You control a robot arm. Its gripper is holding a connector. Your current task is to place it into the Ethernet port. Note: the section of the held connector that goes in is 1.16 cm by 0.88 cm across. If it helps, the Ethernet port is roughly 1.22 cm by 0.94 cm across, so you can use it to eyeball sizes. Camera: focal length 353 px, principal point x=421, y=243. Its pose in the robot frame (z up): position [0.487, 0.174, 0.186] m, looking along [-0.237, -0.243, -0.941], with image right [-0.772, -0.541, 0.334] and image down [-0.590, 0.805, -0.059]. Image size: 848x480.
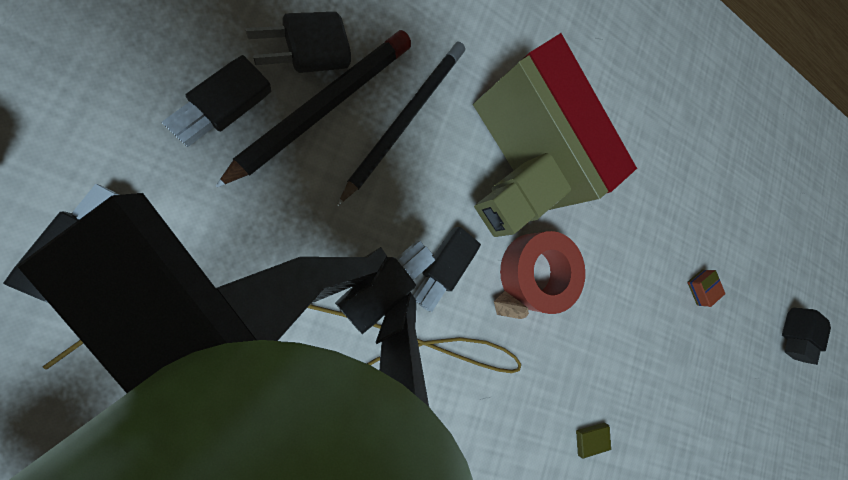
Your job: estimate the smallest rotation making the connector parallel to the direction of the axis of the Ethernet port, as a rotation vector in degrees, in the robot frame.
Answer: [-1, 0, -3]
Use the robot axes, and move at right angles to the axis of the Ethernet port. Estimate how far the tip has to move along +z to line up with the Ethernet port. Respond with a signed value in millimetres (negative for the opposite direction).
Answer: -2.9
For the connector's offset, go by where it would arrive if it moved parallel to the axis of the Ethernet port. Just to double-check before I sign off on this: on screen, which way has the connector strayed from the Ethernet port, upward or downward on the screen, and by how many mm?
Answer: Upward, 8.8 mm
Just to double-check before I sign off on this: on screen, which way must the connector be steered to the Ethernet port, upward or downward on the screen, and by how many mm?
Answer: Downward, 8.8 mm
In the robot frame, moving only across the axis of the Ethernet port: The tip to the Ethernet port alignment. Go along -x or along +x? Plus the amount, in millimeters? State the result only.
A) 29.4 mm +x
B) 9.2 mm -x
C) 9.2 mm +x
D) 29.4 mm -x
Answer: B
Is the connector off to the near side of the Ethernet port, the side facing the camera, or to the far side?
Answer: near
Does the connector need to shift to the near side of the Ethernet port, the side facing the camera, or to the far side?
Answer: far
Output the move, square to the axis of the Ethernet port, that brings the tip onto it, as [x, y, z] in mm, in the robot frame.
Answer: [-9.2, 3.0, -2.9]
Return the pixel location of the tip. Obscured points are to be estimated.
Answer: x=425, y=250
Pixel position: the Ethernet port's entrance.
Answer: x=493, y=219
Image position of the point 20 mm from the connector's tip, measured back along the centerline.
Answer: x=394, y=278
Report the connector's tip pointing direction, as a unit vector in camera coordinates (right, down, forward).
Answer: [0.72, -0.62, 0.32]
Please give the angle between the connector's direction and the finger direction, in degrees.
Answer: 61.8
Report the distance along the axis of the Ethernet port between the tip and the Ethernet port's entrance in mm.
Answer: 41.1 mm
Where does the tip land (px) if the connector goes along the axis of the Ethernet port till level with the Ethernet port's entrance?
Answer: x=486, y=203
